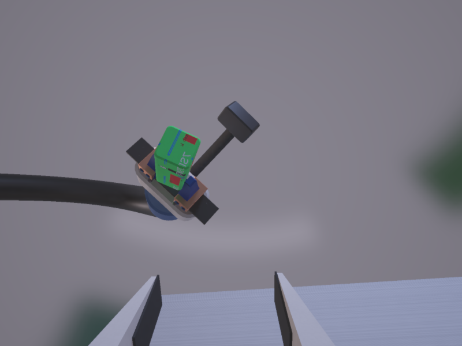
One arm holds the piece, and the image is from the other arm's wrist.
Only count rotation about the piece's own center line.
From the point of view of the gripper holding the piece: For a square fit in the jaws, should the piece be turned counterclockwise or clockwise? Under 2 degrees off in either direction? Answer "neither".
counterclockwise
